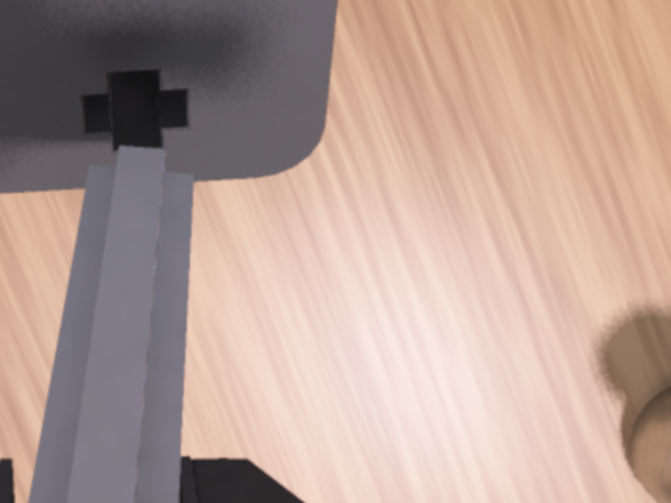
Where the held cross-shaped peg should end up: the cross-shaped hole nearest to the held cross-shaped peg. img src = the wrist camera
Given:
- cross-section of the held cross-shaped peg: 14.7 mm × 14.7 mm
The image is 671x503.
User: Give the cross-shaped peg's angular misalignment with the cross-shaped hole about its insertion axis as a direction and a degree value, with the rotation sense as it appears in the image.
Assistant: clockwise 4 deg
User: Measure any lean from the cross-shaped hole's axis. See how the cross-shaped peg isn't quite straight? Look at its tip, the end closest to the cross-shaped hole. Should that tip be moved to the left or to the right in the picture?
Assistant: Left
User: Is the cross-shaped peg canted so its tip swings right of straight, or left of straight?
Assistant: Right
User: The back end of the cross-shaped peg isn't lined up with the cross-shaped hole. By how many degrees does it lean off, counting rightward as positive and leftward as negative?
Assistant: -8°
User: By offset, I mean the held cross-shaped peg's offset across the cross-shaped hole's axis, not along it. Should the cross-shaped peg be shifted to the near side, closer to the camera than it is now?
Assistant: No
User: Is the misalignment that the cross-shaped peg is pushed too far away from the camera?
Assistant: No
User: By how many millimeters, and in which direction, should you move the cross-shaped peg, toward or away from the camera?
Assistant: 1.3 mm away from the camera
